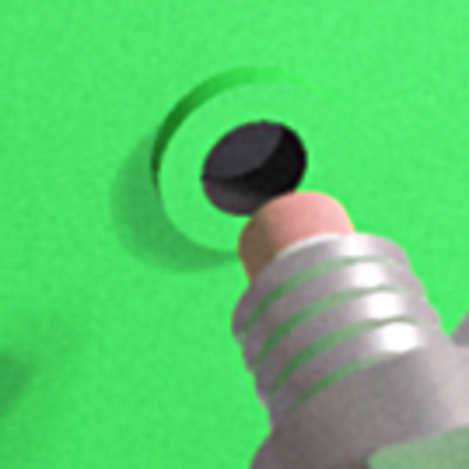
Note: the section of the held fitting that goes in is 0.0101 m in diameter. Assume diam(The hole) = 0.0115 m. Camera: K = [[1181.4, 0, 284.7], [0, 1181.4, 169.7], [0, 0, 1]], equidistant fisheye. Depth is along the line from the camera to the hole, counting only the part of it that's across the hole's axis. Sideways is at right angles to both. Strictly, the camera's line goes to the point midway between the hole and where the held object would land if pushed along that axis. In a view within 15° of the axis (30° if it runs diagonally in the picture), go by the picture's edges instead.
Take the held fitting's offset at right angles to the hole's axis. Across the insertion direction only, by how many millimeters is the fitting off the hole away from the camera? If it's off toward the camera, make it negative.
-4.3 mm
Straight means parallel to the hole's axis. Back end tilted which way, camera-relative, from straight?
Away from the camera.
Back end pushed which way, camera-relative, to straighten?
Toward the camera.
